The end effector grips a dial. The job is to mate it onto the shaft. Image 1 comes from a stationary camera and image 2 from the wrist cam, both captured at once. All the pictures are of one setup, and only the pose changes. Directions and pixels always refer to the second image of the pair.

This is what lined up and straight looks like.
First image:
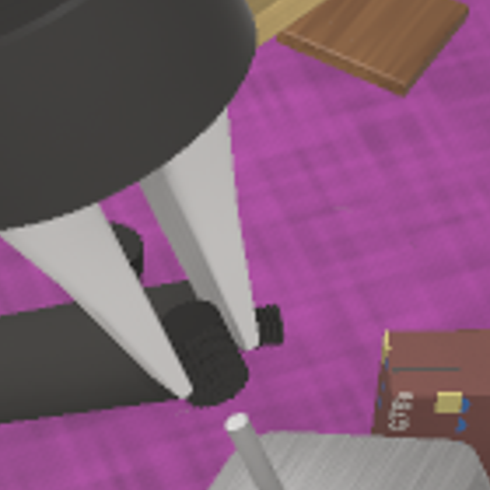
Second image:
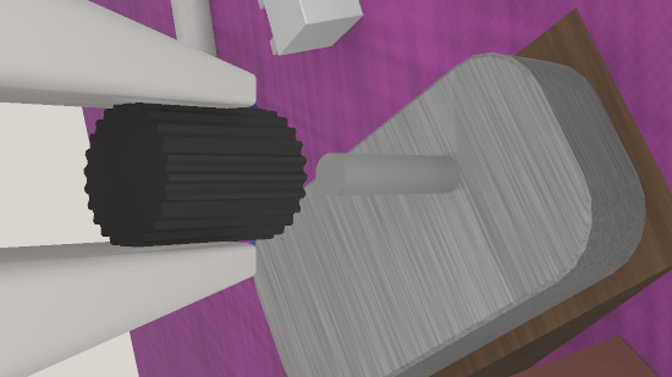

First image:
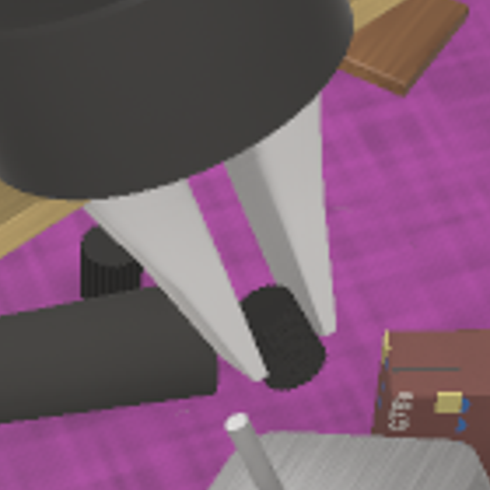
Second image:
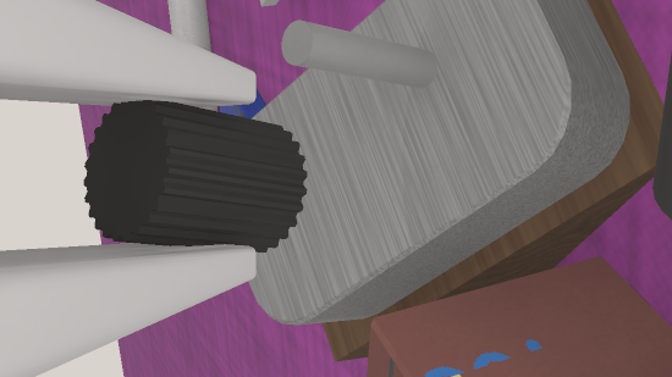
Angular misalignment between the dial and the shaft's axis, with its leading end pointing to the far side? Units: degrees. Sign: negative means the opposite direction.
-1
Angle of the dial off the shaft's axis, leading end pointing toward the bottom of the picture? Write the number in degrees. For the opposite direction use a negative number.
4
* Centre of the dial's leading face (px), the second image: x=262, y=188
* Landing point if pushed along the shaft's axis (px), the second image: x=284, y=189
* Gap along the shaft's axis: 3.3 mm

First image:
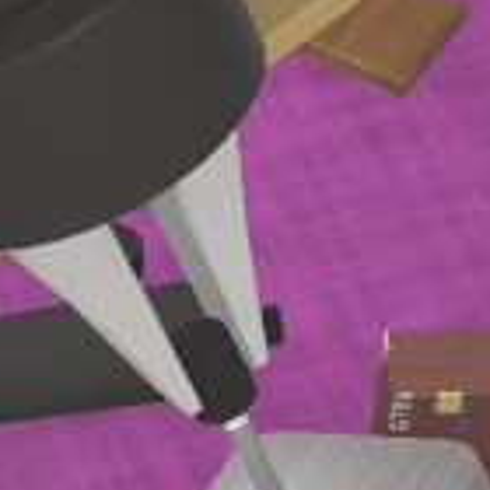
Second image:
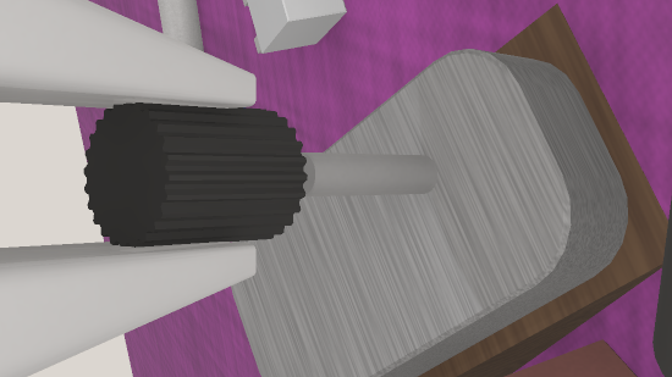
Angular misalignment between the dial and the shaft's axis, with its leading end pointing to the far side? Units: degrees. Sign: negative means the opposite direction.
0
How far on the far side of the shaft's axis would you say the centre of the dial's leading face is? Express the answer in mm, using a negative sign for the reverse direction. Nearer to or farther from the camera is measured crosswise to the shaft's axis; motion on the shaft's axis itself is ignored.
-0.1
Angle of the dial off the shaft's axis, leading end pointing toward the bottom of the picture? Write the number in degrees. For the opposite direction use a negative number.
0
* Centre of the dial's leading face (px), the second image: x=262, y=174
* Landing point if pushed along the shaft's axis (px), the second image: x=300, y=174
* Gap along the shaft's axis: 5.6 mm

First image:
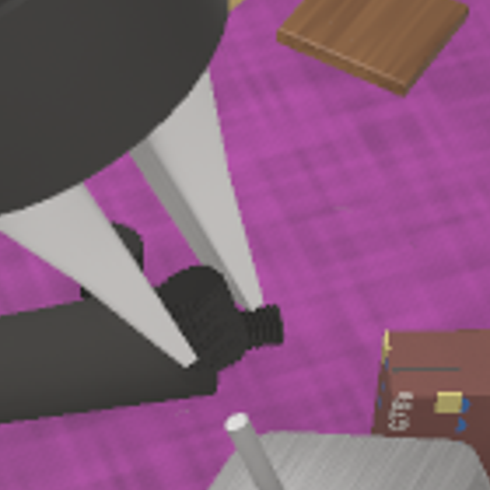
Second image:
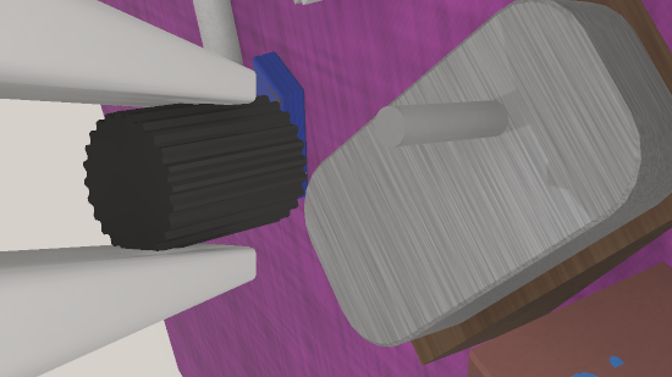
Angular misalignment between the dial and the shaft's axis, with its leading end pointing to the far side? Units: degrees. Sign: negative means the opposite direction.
1
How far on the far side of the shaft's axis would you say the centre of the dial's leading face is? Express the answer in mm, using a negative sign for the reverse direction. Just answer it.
2.6
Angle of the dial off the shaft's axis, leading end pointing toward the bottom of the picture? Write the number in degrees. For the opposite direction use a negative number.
-4
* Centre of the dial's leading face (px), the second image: x=261, y=158
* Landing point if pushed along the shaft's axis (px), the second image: x=376, y=146
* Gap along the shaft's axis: 18.8 mm
